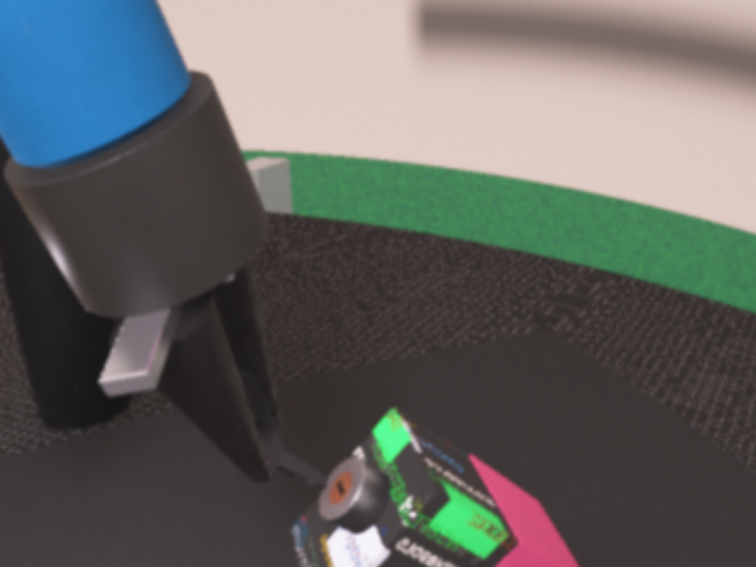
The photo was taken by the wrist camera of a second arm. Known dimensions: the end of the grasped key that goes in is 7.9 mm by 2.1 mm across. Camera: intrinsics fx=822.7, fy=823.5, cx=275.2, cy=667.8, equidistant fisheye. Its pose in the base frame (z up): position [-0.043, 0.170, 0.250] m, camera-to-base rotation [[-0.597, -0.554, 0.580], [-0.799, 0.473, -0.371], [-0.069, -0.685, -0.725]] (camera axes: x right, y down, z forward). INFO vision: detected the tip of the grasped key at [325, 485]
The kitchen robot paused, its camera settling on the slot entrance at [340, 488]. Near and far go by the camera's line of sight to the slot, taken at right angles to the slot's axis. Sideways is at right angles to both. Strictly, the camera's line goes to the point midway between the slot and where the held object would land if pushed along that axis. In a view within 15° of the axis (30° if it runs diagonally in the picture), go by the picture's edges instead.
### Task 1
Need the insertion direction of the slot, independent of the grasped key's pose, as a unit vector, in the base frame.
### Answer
[-0.38, -0.68, -0.63]
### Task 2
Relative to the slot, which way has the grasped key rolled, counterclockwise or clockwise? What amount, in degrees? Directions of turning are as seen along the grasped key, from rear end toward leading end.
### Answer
Hard to tell from this view: probably between 54° clockwise and 7° clockwise. I'd look again from closer, or from another side.
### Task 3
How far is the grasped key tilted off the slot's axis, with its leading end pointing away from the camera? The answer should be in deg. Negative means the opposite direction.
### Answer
-1
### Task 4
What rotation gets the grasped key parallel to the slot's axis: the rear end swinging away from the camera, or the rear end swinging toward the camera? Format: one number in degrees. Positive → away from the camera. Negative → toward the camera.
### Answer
-1
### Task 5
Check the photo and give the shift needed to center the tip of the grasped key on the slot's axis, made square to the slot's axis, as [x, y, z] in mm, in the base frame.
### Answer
[6.2, -2.9, -0.6]
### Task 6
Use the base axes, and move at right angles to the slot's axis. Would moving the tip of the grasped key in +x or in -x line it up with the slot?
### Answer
+x
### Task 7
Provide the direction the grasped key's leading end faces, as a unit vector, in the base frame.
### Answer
[-0.40, -0.64, -0.65]
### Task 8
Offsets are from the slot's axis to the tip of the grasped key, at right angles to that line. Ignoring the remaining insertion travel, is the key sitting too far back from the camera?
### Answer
No.
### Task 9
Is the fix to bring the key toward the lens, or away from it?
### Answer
Away from the lens, 6.6 mm.
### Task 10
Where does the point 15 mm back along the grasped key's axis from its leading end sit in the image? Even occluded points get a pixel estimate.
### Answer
[293, 466]
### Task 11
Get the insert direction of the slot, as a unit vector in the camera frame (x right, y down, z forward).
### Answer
[0.81, 0.32, 0.49]
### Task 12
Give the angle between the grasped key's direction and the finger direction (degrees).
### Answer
36
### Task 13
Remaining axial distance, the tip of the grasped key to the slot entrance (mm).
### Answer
9.5 mm
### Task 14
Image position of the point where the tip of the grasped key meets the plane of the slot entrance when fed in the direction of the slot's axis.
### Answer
[345, 496]
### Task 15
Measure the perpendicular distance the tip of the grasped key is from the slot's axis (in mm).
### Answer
6.9
